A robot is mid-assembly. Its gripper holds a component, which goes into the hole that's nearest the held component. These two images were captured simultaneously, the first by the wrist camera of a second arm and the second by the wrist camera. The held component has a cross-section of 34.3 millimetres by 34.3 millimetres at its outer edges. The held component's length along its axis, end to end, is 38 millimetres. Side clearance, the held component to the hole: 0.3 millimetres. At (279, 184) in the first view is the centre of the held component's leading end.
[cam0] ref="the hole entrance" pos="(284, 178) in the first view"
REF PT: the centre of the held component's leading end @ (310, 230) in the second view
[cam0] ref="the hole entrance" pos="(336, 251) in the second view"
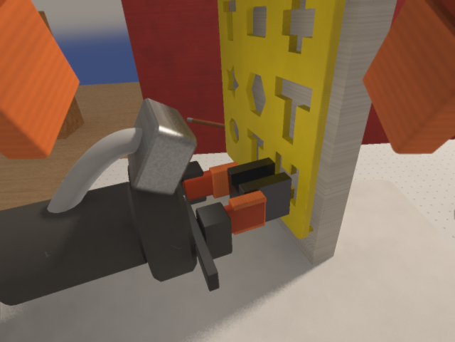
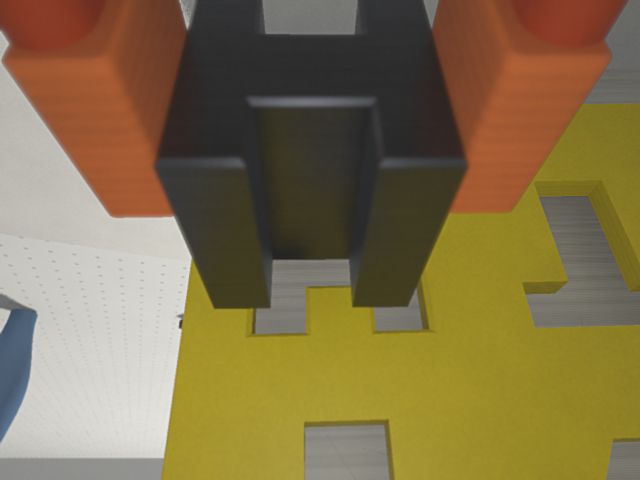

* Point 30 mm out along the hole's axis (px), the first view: (251, 187)
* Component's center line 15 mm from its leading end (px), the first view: (262, 189)
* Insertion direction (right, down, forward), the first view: [0.93, -0.23, 0.28]
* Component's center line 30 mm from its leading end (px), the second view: (311, 111)
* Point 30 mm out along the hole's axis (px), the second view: (344, 156)
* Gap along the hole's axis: 7.8 mm
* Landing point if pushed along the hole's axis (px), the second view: (311, 249)
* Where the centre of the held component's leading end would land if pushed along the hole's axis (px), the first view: (287, 182)
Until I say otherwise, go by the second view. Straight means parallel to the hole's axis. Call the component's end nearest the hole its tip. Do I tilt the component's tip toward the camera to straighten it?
No.
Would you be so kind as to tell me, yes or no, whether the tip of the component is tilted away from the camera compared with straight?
No
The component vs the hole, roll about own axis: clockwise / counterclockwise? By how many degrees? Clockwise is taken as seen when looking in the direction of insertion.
Clockwise, 1 degree
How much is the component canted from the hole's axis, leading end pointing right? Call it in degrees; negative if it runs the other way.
-1
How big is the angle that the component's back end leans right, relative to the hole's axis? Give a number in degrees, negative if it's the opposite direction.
1
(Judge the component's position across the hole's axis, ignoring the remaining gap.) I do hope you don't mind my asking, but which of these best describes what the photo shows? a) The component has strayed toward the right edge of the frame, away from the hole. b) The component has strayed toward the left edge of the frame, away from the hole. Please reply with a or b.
b
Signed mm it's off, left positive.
5.5 mm
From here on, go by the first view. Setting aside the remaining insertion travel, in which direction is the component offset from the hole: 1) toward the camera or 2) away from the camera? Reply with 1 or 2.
1
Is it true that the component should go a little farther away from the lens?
Yes
